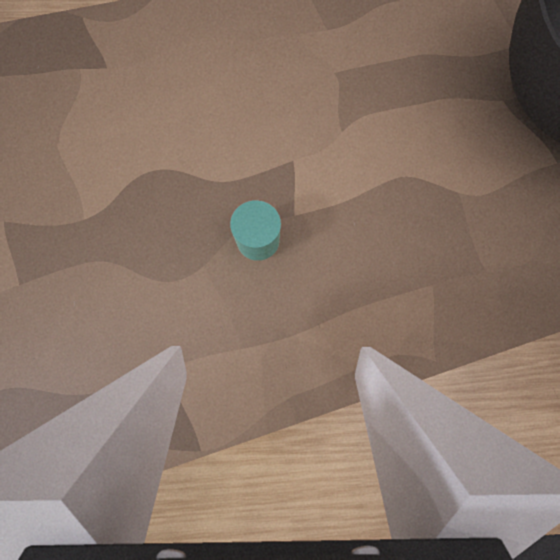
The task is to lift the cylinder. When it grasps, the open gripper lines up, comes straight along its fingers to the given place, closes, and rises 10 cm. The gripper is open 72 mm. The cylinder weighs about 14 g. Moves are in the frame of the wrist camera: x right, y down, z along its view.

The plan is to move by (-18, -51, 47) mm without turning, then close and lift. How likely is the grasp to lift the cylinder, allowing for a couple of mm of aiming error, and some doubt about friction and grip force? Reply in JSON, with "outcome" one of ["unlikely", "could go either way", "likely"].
{"outcome": "could go either way"}
